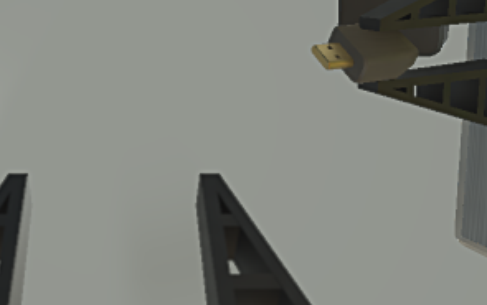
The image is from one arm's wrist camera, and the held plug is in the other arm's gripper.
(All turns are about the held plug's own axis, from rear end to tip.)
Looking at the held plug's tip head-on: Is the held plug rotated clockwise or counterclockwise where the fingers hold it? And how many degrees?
30 degrees clockwise

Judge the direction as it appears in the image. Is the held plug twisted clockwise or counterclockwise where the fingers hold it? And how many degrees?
30 degrees clockwise

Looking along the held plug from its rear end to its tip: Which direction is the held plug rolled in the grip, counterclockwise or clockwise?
counterclockwise

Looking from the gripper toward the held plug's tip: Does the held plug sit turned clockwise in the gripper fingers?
no
